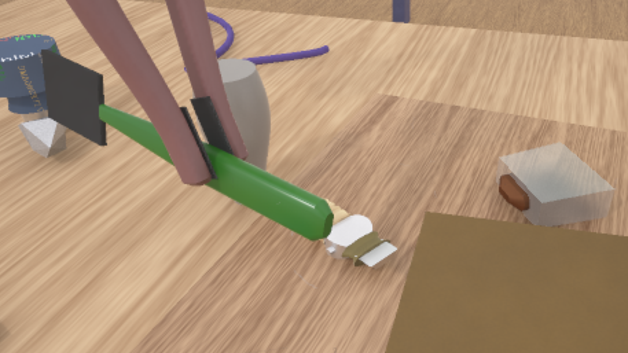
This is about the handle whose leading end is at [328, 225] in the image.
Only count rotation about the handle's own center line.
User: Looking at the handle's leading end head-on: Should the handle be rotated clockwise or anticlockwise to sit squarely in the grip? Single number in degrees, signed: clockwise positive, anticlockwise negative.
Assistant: -13
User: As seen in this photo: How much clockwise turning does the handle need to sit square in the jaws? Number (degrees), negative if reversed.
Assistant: -13
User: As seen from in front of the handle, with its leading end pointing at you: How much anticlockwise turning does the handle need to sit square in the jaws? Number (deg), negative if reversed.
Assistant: 13
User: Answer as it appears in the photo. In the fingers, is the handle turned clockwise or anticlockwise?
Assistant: clockwise
